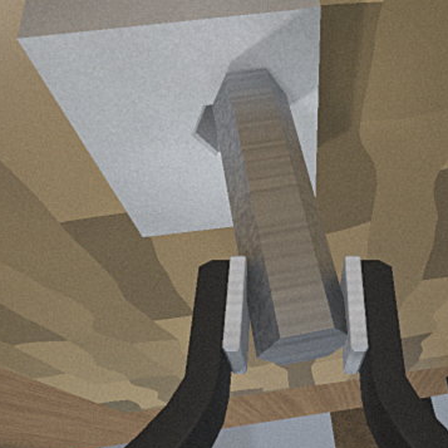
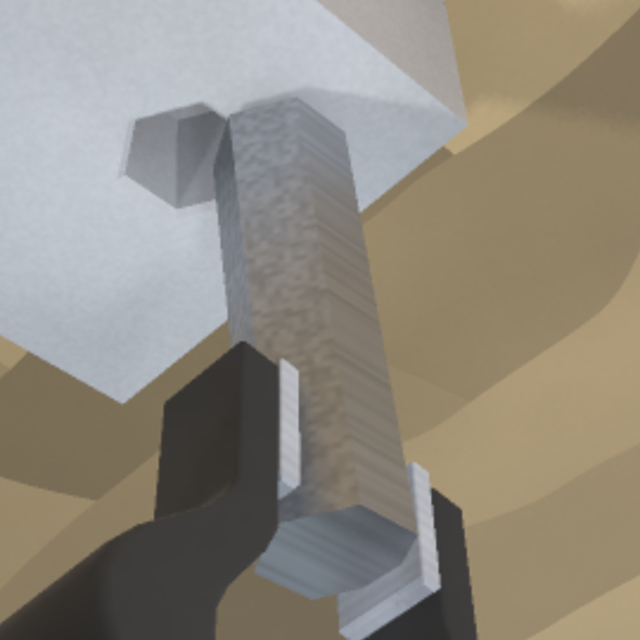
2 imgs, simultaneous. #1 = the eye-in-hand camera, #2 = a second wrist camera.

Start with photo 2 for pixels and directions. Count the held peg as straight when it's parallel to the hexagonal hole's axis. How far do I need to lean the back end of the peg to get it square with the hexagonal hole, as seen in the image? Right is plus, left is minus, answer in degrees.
-3.2°
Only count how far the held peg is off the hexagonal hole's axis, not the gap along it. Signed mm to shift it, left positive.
9.1 mm
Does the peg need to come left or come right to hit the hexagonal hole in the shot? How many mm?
Left, 9.1 mm
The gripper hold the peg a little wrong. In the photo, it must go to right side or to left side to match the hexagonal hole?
Left side
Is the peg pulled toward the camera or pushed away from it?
pulled
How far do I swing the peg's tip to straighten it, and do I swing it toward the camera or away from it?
3.3°, away from the camera
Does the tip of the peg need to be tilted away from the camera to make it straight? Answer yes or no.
yes
